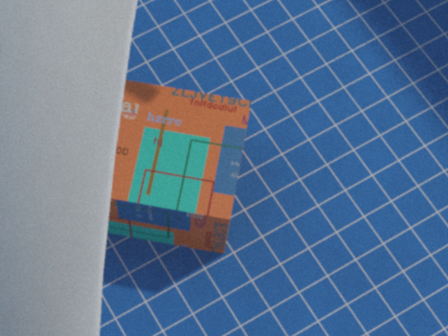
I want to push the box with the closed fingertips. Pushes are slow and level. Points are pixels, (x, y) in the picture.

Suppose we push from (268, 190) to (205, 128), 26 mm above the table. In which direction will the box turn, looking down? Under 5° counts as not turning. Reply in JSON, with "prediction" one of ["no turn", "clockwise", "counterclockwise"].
{"prediction": "counterclockwise"}
